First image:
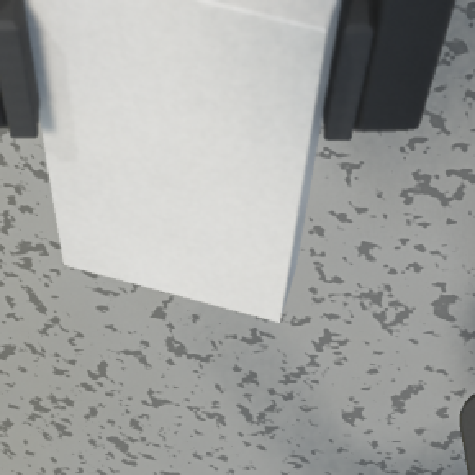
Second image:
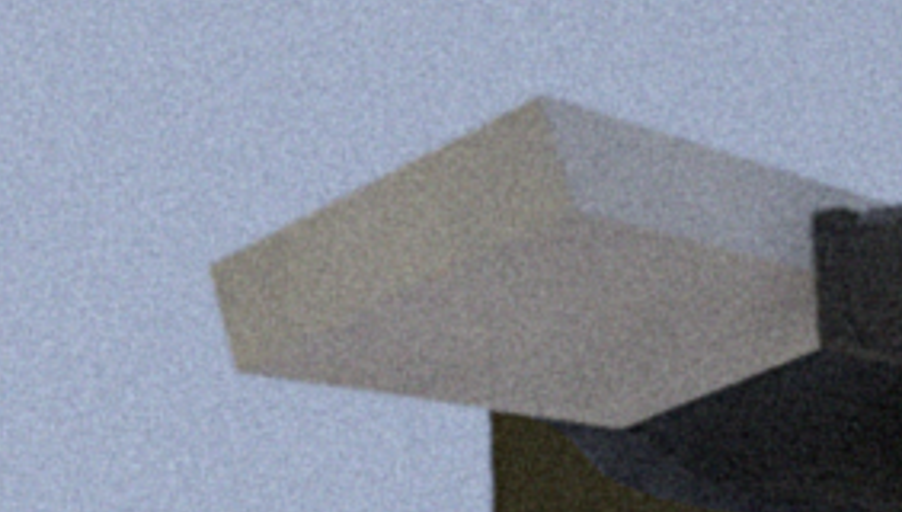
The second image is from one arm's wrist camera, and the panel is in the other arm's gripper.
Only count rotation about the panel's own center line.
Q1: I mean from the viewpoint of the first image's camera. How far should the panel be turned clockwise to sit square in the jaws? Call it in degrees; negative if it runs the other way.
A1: -17
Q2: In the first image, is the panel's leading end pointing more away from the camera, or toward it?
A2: Away
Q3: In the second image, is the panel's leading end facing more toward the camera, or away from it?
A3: Toward
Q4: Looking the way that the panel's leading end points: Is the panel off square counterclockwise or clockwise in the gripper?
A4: Clockwise
